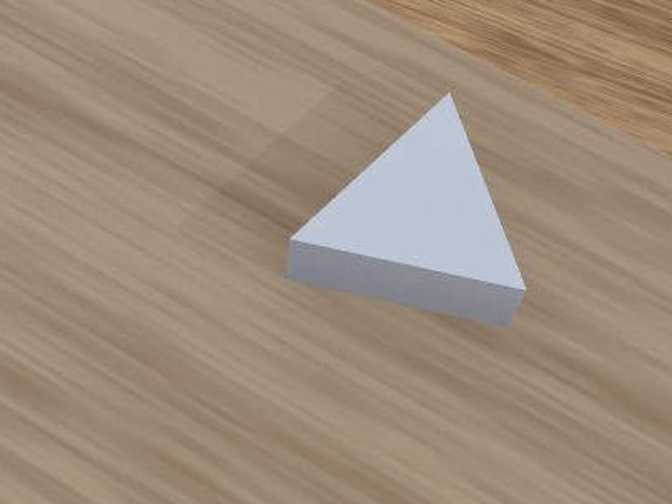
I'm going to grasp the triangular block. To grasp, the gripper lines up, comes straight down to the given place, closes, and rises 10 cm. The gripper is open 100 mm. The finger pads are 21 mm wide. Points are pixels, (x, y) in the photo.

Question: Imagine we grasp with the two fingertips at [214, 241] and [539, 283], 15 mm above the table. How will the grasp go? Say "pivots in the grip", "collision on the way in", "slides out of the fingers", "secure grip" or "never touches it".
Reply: secure grip
